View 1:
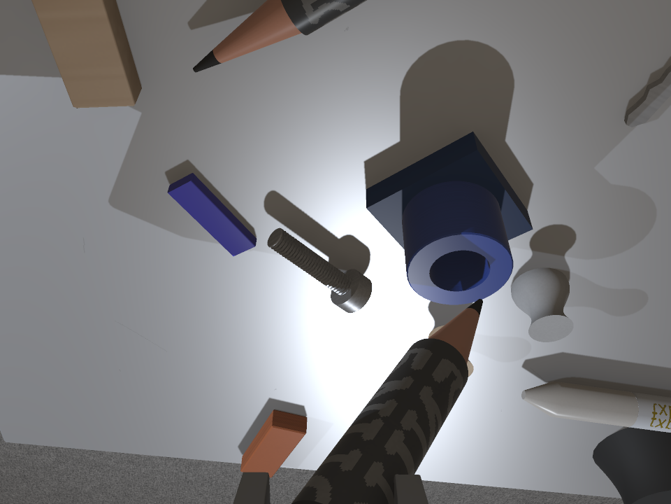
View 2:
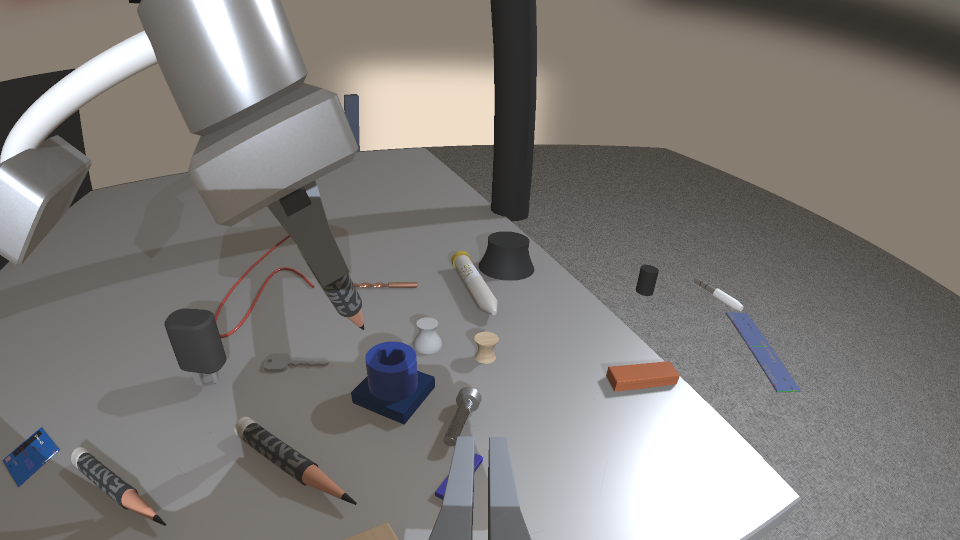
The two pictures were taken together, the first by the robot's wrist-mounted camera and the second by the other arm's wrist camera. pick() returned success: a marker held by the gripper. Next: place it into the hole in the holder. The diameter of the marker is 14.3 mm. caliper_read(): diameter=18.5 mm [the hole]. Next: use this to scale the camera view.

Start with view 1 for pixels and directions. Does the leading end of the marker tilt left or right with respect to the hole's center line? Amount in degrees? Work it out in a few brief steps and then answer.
Leading end at (480, 301)
50 mm back along its center line: (408, 410)
If it were straight, that would be at (515, 486)
The difference has a component of 90.3 px left
At about 4.97 px/mm, that's 90.3 / 4.97 = 18.2 mm
Its rear end leans asin(18.2 / 50) = 21° that way, so its leading end points right
=> Right, 21°
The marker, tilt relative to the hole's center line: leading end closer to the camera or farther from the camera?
Farther
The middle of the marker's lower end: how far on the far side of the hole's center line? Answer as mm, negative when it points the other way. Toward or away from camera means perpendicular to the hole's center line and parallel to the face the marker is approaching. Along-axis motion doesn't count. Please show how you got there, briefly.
View 1: leading end at (480, 301), hole at (459, 271)
View 2: leading end at (363, 329), hole at (390, 356)
Let g be the gap along the axis, d the offset away from view 1's camera, and s the offset to the right in view 1
s ≈ 4.2 mm
In view 1 it looks 8.5 mm out along the axis: 0.74 g + 0.67 d - 0.01 s = 8.5
In view 2 it looks -14.9 mm across the axis (right is positive): 0.84 d - 0.55 s = -14.9
Solving: g = 25.1 mm, d = -15.0 mm
=> -15.0
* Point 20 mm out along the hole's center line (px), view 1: (468, 323)
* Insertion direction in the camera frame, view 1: [0.01, -0.71, 0.70]
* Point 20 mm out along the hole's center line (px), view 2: (388, 329)
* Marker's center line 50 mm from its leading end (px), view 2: (340, 290)
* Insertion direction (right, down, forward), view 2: [-0.05, 0.87, 0.48]
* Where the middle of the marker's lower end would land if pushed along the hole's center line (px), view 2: (367, 362)
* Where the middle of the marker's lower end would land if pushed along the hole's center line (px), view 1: (467, 234)
